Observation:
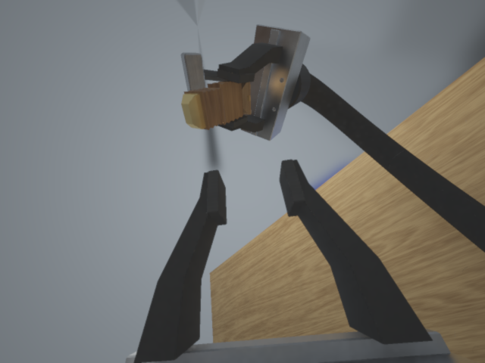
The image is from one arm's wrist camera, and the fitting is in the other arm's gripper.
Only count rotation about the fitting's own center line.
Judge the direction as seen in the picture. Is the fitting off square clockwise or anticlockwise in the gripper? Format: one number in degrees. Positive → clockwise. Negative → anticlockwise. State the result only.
-13.0
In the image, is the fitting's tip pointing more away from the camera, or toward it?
toward
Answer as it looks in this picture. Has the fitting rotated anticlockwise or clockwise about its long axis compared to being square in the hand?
anticlockwise
